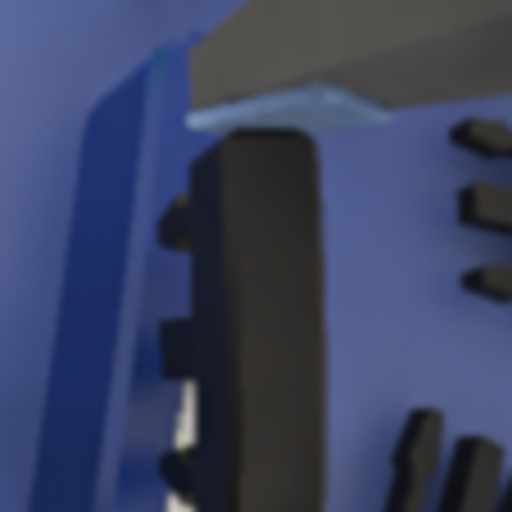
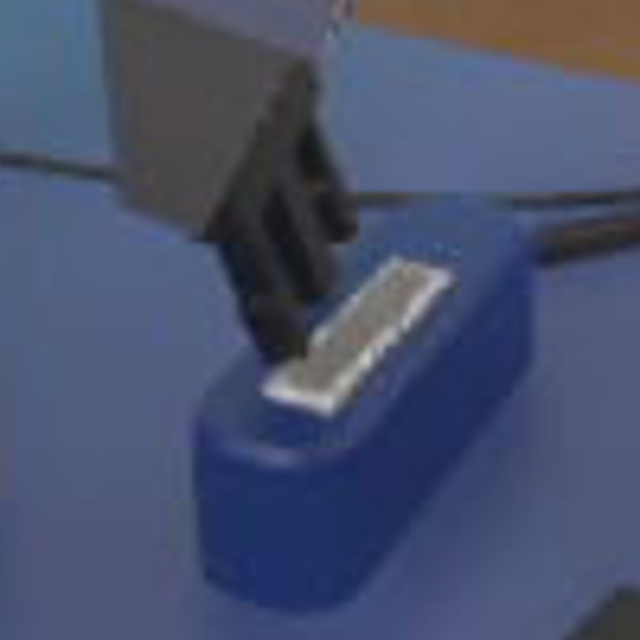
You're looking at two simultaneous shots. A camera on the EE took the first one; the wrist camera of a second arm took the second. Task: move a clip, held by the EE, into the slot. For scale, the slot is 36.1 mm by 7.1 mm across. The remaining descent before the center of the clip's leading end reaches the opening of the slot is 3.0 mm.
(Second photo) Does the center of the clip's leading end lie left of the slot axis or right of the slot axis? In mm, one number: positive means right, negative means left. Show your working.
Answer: Leading end at (314, 293), slot at (361, 325)
Gap along the axis ≈ 3.0 mm
Pushed straight in, it lands at (314, 311)
Its miss has a component of 46.5 px left
Scale that way ≈ 6.95 px/mm
Offset = 46.5 / 6.95 = 6.7 mm
So: -6.7
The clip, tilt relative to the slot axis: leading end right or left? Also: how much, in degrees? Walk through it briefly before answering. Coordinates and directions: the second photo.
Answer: Leading end at (314, 293)
20 mm back along its center line: (267, 177)
If it were straight, that would be at (309, 168)
The difference has a component of 41.8 px left
At about 7.09 px/mm, that's 41.8 / 7.09 = 5.9 mm
Its back end leans asin(5.9 / 20) = 17° that way, so its leading end points right
So: 17 degrees right
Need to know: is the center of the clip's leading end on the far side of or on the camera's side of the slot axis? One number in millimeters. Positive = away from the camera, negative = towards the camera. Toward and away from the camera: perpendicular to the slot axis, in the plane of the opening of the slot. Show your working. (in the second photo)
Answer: The second photo: leading end at (314, 293), slot at (361, 325)
The first photo: leading end at (184, 349), slot at (226, 368)
Let g be the gap along the axis, d the offset away from the second photo's camera, and s the offset to the right in the second photo
s ≈ -6.7 mm
In the second photo it looks 4.6 mm out along the axis: 0.86 g + 0.51 d + 0.01 s = 4.6
In the first photo it looks -3.5 mm across the axis (down is positive): -0.99 d - 0.11 s = -3.5
Solving: g = 2.9 mm, d = 4.3 mm
So: +4.3
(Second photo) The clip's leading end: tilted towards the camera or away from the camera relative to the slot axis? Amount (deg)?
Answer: 3 degrees away
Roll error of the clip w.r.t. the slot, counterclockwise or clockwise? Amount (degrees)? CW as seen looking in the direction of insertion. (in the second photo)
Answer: 12 degrees counterclockwise
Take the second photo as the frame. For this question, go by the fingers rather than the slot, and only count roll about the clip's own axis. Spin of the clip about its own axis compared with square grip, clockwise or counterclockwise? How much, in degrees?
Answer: 0 degrees
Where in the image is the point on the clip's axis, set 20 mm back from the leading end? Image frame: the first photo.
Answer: (229, 348)
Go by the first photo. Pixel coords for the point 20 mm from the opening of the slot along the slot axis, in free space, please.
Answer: (317, 346)
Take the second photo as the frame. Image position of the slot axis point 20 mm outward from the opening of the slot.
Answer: (358, 199)
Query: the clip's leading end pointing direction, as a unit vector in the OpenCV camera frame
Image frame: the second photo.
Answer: [0.34, 0.88, 0.34]
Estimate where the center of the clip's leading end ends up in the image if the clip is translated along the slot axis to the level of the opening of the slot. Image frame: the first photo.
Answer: (173, 352)
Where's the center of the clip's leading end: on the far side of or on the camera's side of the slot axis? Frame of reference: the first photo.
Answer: Camera's side
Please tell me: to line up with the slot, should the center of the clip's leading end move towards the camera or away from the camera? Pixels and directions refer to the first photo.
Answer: Away
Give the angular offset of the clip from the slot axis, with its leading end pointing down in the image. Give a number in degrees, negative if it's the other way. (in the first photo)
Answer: -4
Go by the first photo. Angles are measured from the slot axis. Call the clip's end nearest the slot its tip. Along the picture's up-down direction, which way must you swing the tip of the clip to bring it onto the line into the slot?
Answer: Downward
